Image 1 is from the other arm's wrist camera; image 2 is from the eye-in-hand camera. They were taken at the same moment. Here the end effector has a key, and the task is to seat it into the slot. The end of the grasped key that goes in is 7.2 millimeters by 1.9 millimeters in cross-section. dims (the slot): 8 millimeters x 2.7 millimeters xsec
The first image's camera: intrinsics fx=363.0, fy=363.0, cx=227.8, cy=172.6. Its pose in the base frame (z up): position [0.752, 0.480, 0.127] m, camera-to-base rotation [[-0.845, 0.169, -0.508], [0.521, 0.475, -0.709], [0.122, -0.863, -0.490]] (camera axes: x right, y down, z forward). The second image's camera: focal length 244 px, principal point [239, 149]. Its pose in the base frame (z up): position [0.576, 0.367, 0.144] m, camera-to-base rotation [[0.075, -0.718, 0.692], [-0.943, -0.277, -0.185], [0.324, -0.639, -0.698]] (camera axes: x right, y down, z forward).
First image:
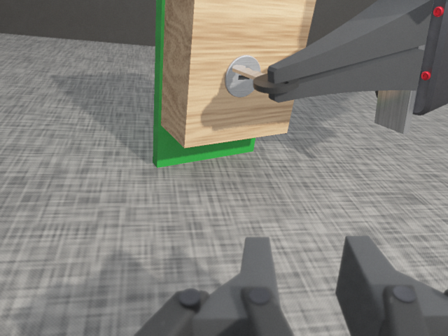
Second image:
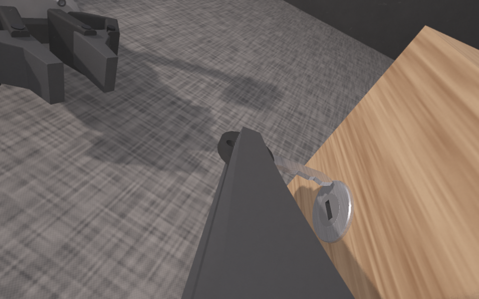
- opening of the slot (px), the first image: [244, 77]
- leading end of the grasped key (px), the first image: [235, 67]
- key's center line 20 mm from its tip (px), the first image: [255, 74]
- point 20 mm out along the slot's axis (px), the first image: [264, 87]
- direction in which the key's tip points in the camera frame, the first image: [-0.52, -0.42, 0.74]
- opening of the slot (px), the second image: [328, 209]
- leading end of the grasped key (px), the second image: [330, 182]
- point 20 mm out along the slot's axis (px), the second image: [282, 197]
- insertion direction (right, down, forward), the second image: [0.94, 0.28, 0.18]
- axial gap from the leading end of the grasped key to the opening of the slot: 2 mm
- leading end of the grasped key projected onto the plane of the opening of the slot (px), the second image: [334, 183]
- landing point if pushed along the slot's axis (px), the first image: [233, 66]
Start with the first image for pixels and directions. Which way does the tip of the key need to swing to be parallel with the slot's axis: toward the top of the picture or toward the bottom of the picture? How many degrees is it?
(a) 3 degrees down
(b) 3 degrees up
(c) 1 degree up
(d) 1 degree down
b
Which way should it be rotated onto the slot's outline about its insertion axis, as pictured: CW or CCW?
CW
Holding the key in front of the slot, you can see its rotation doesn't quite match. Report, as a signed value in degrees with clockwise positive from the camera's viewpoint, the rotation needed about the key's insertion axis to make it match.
+13 degrees
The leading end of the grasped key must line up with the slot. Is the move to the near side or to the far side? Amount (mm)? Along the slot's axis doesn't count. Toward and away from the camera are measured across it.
far side, 10 mm
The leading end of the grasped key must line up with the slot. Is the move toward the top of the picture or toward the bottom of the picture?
down
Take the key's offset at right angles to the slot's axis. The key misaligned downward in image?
No
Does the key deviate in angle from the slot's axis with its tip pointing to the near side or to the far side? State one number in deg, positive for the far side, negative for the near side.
2
